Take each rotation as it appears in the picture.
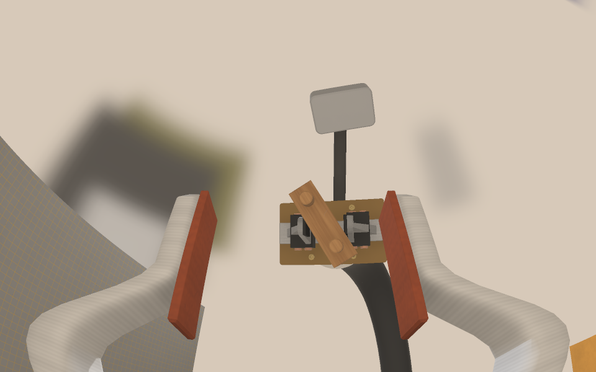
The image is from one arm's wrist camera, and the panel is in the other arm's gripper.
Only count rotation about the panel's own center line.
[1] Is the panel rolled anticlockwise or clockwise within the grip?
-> anticlockwise
